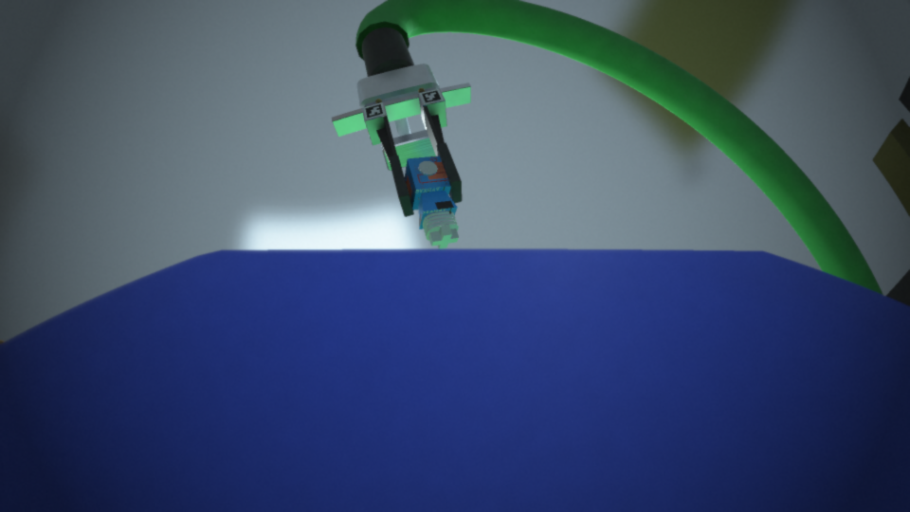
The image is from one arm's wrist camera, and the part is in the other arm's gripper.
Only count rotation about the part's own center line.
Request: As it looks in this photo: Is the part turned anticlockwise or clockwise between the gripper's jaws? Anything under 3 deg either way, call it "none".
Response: clockwise
